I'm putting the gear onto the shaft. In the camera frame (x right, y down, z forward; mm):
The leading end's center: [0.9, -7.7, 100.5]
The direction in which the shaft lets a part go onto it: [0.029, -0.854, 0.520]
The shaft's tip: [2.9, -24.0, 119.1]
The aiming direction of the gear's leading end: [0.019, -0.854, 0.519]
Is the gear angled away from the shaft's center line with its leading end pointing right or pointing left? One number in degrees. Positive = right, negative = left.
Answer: -1
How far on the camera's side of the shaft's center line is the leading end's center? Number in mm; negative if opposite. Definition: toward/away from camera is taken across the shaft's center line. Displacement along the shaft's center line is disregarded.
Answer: 7.4
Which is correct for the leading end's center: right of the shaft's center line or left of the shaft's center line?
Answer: left
